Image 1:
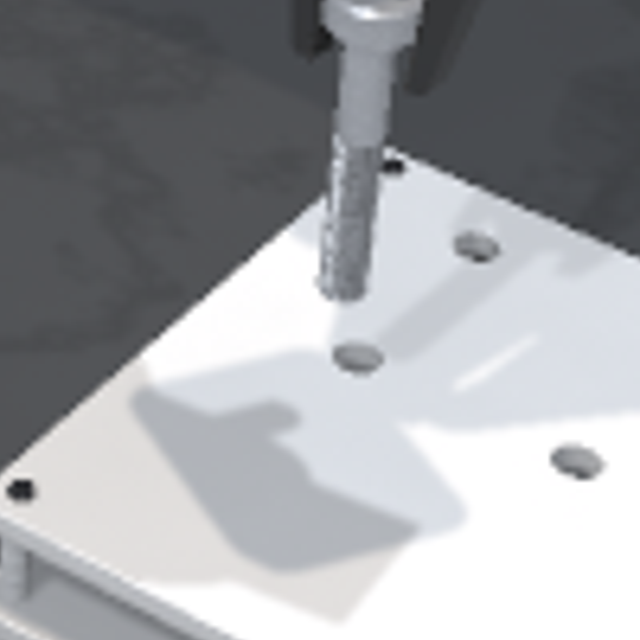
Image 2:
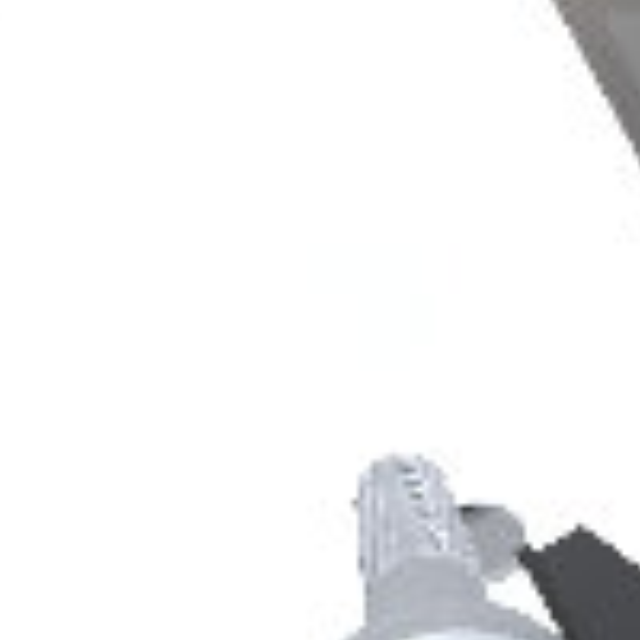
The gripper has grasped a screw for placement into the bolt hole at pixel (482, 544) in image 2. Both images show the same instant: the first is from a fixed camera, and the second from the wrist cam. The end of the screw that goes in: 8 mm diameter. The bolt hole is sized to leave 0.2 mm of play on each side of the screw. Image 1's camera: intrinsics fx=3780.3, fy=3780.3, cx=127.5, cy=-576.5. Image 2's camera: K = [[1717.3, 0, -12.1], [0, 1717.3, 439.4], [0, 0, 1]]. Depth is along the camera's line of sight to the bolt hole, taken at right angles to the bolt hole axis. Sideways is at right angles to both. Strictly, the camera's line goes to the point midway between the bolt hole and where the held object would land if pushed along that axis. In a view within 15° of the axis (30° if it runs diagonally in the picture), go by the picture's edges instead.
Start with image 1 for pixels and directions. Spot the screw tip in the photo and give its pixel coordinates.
[342, 289]

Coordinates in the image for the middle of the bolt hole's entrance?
[357, 357]

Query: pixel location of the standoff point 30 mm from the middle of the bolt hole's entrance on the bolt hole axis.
[379, 202]

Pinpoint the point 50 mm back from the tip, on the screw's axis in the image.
[373, 20]

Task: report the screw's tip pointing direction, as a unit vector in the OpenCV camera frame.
[-0.07, 0.91, 0.42]

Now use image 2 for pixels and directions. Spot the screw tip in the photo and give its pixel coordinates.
[402, 498]

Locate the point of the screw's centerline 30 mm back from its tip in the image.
[428, 616]

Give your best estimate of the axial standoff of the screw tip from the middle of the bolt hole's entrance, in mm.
22 mm

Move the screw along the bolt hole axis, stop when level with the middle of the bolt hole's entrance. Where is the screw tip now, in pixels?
[385, 429]

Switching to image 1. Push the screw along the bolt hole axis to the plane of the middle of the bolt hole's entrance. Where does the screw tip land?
[326, 405]

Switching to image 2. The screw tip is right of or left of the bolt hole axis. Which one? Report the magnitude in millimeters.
left, 5 mm

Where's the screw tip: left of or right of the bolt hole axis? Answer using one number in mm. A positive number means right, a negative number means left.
-5

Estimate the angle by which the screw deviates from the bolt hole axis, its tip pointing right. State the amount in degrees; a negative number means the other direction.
0

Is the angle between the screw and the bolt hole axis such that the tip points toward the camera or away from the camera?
away

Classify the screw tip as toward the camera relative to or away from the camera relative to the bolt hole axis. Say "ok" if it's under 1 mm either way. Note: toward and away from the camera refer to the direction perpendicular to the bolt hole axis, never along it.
toward

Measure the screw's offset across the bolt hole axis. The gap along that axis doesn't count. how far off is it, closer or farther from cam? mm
closer, 13 mm

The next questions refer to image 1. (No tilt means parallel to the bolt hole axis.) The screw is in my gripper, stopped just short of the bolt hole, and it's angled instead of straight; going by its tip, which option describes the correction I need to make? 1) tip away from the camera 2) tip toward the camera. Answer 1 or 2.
2

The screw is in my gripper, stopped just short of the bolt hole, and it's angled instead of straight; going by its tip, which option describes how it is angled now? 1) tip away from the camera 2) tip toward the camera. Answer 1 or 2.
1
